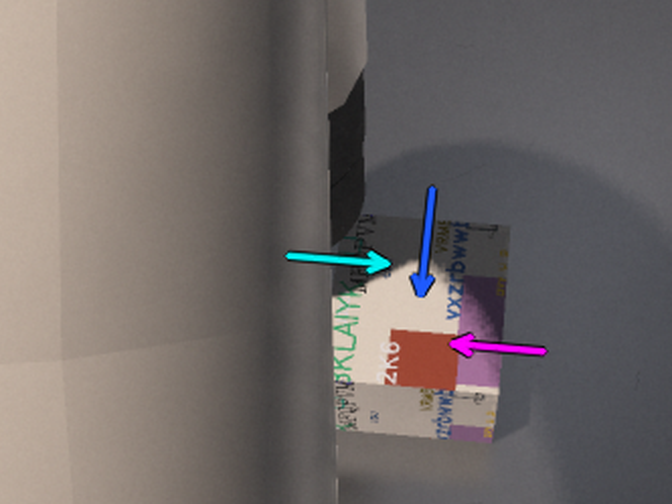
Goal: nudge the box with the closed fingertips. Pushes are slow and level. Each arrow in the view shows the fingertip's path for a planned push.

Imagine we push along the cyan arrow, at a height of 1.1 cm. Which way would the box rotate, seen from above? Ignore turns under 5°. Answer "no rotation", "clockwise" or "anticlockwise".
clockwise
